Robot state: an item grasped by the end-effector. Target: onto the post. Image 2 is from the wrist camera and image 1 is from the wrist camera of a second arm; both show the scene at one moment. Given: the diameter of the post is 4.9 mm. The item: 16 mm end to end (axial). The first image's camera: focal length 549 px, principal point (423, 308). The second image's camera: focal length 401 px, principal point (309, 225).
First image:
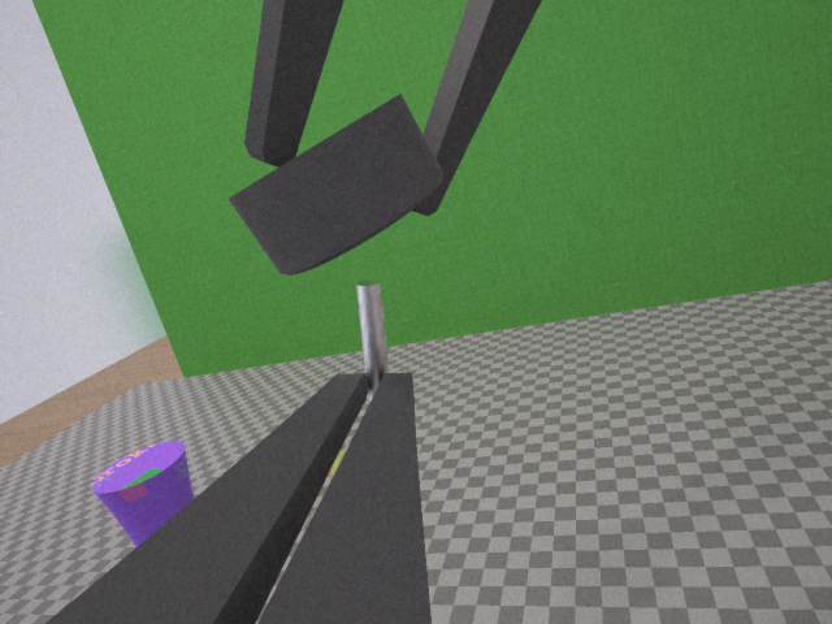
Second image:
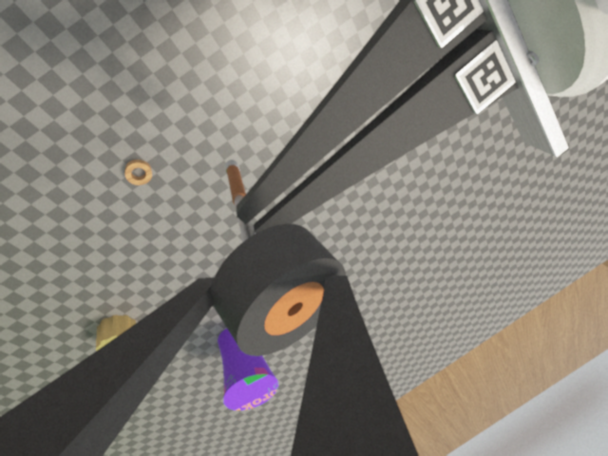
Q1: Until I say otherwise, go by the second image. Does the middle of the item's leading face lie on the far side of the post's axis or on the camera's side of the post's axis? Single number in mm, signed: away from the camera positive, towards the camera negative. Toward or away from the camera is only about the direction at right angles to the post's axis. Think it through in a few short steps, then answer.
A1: The second image: leading end at (264, 271), post at (253, 257)
The first image: leading end at (362, 224), post at (368, 282)
Let g be the gap along the axis, d the offset away from the second image's camera, and s the offset to the right in the second image
s ≈ 2.3 mm
In the second image it looks 4.7 mm out along the axis: 0.54 g + 0.84 d - 0.01 s = 4.7
In the first image it looks 11.0 mm out along the axis: 0.97 g + 0.16 d - 0.17 s = 11.0
Solving: g = 12.1 mm, d = -2.2 mm
Answer: -2.2
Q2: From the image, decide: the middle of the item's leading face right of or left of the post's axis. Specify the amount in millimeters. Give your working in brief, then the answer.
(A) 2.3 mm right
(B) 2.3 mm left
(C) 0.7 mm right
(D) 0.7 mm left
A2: Leading end at (264, 271), post at (253, 257)
Gap along the axis ≈ 12.1 mm
Pushed straight on, it lands at (259, 250)
Its miss has a component of 7.2 px right
Scale that way ≈ 3.14 px/mm
Offset = 7.2 / 3.14 = 2.3 mm
Answer: A
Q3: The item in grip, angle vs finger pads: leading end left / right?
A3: Left
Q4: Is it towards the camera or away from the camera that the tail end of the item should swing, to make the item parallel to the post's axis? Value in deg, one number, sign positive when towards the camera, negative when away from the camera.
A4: 18
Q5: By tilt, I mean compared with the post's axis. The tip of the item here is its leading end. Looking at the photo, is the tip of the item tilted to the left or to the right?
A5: To the left.
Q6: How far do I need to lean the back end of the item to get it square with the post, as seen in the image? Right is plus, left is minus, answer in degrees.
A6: -19°
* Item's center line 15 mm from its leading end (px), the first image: (318, 151)
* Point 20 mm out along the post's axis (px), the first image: (358, 179)
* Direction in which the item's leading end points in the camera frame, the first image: [0.49, 0.81, 0.33]
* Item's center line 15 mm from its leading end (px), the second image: (292, 306)
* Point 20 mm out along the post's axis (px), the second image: (262, 295)
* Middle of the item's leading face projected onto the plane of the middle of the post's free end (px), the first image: (368, 286)
